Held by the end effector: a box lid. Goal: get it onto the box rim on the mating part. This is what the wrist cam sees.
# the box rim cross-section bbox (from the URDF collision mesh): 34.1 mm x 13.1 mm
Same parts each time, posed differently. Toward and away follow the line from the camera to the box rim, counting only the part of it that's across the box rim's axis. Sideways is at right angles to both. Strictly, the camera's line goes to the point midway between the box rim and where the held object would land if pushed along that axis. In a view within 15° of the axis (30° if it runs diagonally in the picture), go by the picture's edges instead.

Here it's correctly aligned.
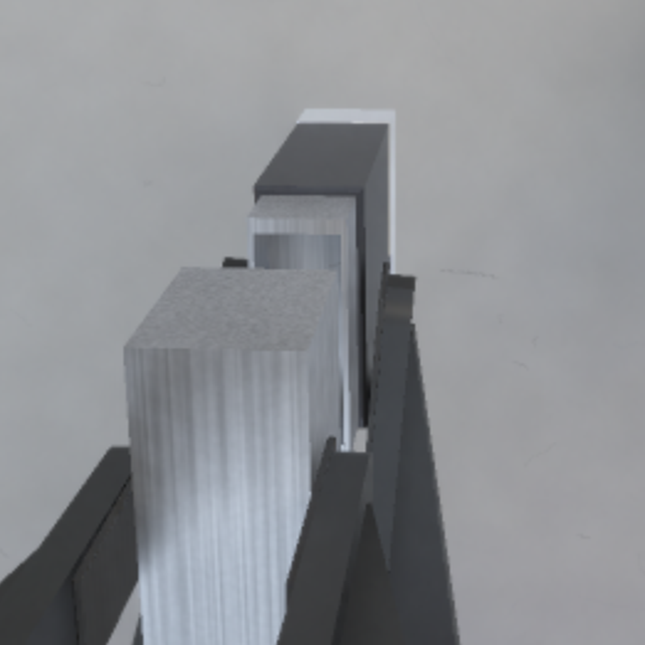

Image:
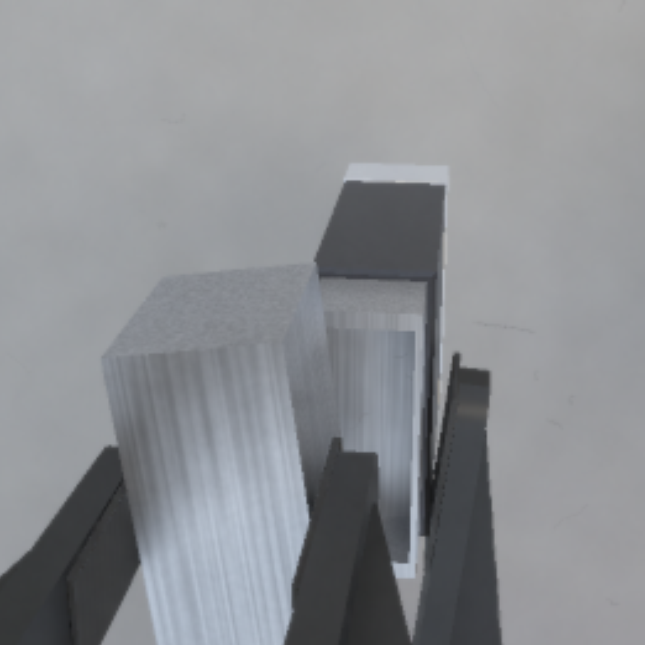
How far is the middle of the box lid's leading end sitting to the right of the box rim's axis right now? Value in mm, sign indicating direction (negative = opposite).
-11.6
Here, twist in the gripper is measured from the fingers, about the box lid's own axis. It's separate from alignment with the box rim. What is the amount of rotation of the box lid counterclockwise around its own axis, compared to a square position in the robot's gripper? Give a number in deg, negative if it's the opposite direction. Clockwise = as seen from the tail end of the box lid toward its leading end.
7
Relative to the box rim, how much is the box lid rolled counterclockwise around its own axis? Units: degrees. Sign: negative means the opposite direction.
8
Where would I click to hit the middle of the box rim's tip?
(363, 448)
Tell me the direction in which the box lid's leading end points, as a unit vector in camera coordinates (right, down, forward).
[0.05, -0.30, 0.95]
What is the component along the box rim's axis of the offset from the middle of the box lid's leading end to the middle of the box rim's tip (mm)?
4.1

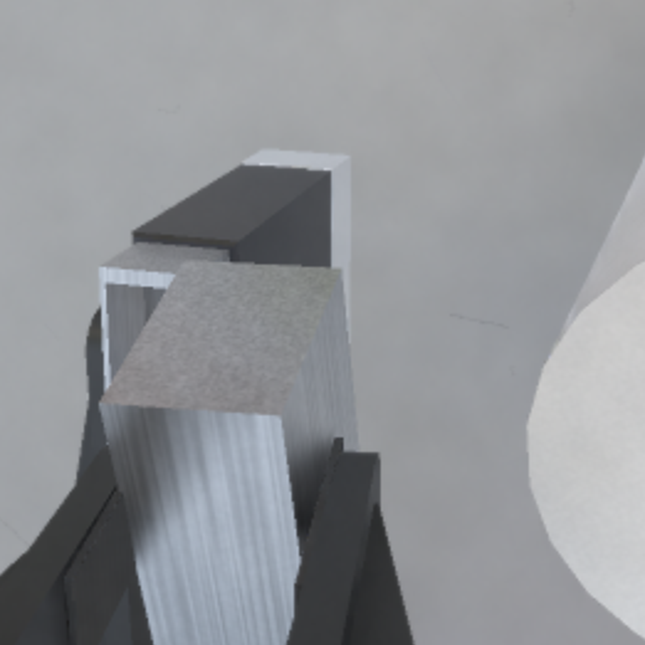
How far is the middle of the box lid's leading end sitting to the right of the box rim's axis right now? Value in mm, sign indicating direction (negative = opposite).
23.9
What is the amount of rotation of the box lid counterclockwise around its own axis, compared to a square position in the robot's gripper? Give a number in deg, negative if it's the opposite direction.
2
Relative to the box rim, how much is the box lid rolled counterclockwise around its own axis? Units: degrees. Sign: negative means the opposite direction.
1
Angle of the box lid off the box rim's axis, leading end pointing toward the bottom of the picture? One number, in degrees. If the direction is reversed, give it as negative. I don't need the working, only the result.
-16
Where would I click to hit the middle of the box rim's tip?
(151, 396)
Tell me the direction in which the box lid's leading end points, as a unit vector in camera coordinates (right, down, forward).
[0.17, -0.54, 0.83]
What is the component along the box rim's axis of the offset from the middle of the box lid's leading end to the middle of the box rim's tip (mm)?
17.2

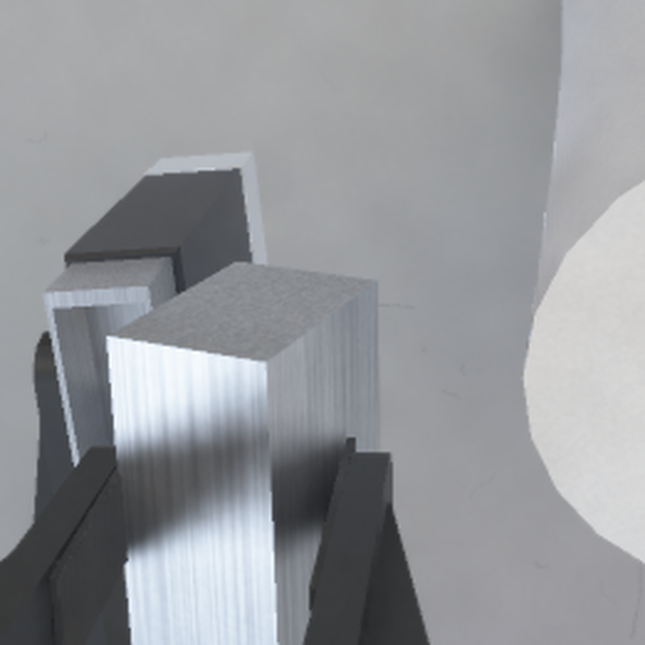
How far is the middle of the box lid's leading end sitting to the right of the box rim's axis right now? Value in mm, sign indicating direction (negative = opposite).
21.3
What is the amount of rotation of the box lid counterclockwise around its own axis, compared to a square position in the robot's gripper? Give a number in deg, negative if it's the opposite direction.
0
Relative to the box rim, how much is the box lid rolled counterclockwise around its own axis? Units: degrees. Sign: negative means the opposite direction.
-5
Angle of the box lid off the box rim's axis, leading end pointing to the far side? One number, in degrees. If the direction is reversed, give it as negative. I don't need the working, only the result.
-10
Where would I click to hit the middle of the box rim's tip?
(116, 418)
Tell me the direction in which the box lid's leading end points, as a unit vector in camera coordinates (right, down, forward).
[0.38, -0.29, 0.88]
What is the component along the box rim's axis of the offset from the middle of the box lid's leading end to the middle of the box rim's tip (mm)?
13.7

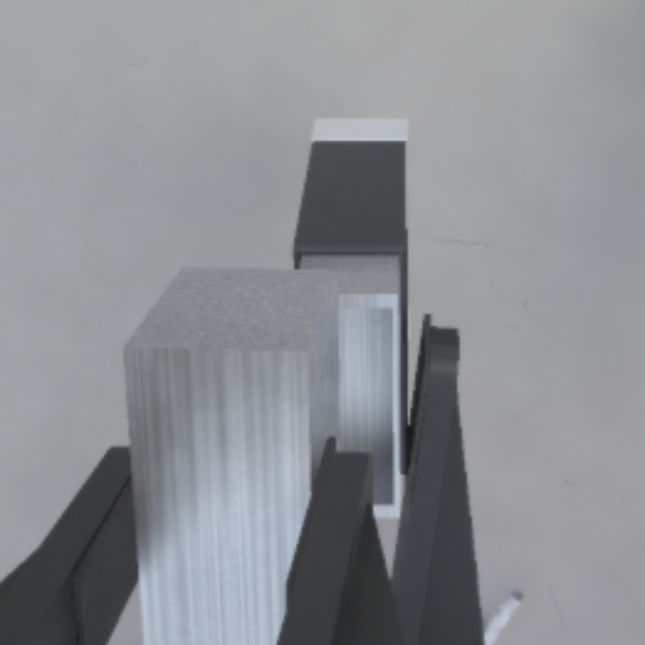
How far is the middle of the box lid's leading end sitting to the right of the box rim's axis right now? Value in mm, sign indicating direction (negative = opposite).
-9.9
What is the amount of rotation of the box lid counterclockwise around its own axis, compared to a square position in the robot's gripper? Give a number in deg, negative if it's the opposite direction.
0
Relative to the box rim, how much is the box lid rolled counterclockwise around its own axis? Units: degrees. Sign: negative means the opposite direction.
0
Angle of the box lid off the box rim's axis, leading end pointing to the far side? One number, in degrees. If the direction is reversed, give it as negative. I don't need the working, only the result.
6
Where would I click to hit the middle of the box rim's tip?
(349, 410)
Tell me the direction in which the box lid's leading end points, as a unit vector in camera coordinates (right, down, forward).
[0.05, -0.30, 0.95]
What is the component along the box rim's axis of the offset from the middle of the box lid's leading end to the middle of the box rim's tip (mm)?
21.7

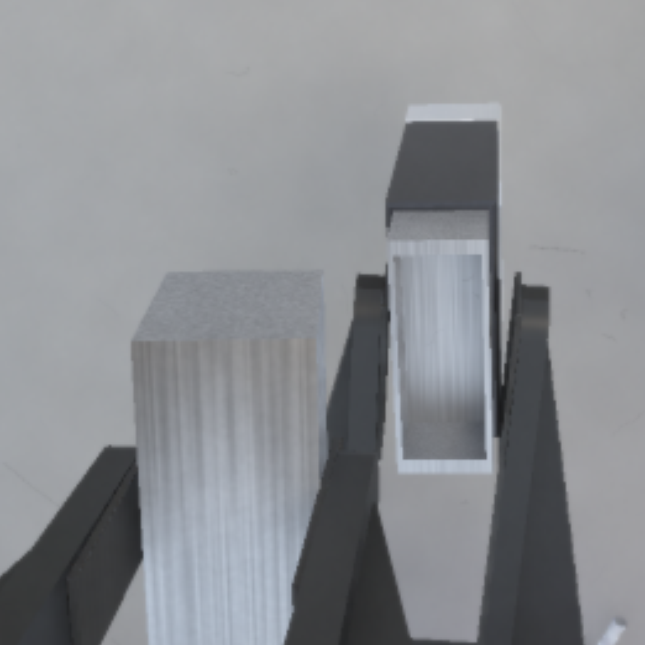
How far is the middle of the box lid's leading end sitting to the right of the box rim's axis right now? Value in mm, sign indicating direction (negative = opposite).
-20.7
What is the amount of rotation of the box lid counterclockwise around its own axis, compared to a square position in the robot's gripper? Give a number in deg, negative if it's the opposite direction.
0
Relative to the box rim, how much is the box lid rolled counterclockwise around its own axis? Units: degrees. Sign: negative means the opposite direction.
-2
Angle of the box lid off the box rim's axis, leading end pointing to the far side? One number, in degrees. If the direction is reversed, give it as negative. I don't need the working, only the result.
7
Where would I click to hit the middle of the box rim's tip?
(441, 360)
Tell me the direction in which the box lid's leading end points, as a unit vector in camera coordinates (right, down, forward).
[-0.05, -0.26, 0.96]
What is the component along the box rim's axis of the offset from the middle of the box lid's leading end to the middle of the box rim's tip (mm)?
27.2

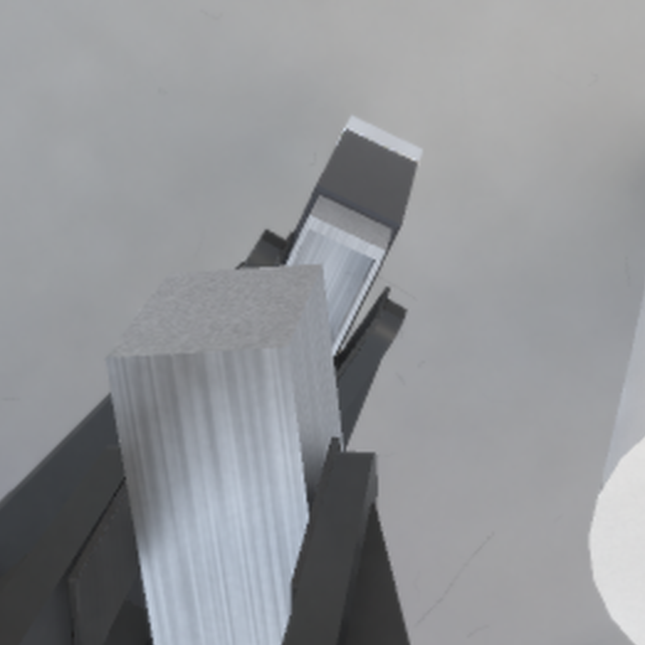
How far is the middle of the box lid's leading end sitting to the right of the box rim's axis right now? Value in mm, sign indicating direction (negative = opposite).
0.4
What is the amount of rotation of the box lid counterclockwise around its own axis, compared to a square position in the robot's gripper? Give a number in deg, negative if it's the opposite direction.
5
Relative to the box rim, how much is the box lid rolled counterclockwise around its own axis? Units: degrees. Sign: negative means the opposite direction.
30
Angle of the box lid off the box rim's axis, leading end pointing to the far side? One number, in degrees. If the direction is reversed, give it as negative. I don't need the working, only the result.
-1
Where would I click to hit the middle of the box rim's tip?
(303, 325)
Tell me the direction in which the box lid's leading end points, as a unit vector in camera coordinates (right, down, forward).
[0.05, -0.32, 0.95]
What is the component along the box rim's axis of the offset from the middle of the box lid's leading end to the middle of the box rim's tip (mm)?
58.5
